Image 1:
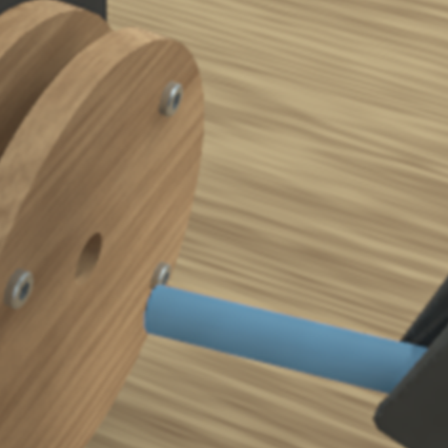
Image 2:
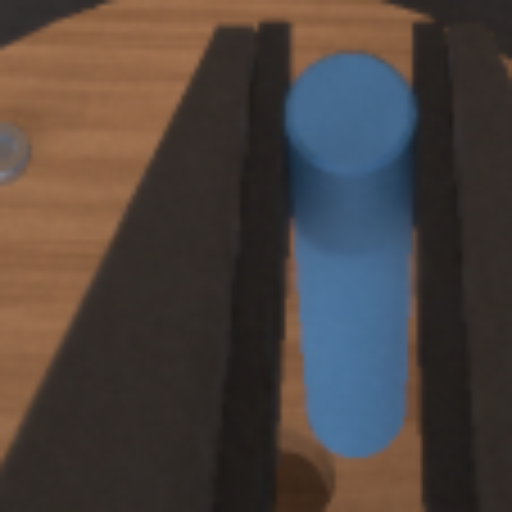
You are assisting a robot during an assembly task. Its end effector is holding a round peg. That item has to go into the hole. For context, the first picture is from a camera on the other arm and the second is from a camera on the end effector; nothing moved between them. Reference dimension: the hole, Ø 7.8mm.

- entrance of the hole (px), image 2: (282, 474)
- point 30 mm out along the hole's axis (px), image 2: (319, 275)
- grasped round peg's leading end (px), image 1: (151, 308)
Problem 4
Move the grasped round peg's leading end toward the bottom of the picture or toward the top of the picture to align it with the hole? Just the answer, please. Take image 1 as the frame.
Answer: up
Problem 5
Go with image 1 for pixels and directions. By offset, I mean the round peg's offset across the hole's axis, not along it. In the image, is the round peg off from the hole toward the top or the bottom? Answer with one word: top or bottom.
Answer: bottom
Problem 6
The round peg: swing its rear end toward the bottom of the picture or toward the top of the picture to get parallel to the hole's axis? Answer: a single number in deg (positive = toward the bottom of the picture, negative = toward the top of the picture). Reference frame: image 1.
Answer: 8.2
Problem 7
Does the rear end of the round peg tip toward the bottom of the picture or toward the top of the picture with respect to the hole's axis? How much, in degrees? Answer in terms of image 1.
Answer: 8.2 degrees up
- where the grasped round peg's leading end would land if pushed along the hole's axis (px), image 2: (339, 478)
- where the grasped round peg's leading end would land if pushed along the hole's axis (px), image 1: (74, 276)
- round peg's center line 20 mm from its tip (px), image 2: (354, 296)
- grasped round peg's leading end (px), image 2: (356, 407)
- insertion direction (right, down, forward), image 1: [-0.87, -0.33, 0.36]
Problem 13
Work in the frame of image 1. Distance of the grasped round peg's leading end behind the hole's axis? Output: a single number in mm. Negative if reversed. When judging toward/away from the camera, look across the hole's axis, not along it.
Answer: -2.8
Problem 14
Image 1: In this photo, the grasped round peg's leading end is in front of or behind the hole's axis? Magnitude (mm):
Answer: 2.8 mm in front
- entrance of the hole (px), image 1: (88, 258)
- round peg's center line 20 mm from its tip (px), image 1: (296, 344)
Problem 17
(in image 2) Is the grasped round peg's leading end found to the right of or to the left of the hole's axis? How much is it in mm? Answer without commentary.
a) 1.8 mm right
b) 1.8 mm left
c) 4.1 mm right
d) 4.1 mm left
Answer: c
